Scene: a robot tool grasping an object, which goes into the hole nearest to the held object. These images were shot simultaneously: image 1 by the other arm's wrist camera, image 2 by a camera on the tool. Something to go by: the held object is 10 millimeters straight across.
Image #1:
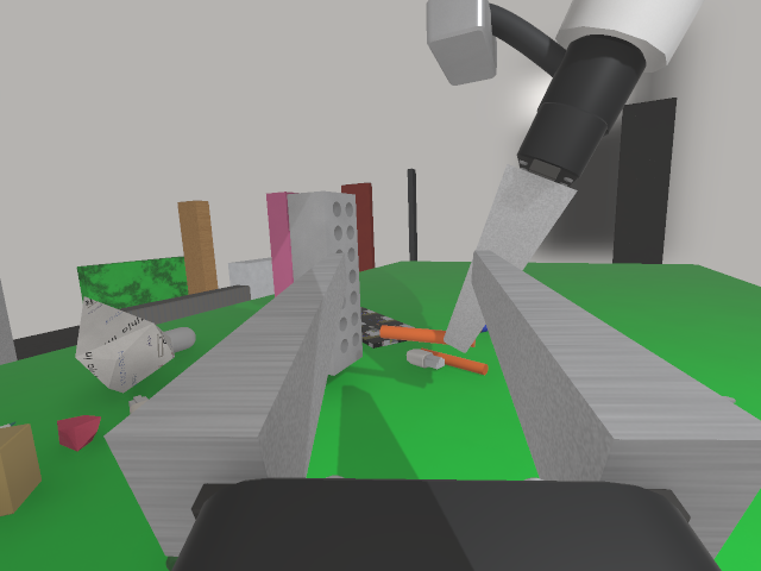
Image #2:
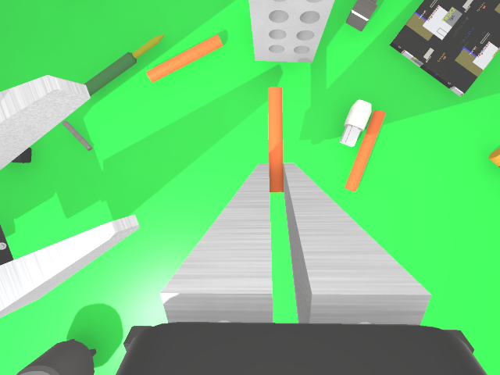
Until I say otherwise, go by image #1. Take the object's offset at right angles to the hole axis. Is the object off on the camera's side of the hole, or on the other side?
the other side

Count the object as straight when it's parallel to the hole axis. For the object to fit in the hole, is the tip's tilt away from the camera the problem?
No

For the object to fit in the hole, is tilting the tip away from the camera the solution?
Yes

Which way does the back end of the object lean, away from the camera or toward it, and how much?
Away from the camera, 4 degrees.

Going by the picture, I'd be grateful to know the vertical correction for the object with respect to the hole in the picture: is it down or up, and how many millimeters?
Up, 2 mm
